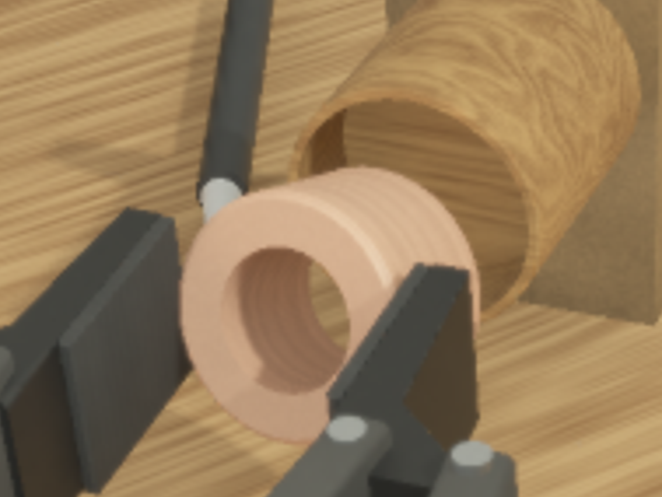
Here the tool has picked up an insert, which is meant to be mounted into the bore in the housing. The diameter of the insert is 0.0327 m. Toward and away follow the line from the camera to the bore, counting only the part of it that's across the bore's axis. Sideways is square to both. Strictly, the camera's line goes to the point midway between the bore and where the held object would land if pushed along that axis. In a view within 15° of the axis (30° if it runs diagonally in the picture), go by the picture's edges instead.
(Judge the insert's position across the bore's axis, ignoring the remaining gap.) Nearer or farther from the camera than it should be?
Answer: farther
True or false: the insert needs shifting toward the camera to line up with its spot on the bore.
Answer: True
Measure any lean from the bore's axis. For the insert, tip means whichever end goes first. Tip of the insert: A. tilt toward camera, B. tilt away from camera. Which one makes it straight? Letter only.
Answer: A
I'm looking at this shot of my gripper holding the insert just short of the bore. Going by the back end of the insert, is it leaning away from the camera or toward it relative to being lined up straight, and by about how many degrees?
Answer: Toward the camera, 11°
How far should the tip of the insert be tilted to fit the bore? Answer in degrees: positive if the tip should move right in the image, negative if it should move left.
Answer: -16°
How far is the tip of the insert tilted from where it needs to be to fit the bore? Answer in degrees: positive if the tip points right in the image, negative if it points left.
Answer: +16°
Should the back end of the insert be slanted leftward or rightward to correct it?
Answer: It should be slanted rightward.
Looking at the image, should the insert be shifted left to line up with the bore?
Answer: Yes
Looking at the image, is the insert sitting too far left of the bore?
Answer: No
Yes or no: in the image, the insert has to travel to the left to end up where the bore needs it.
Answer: Yes
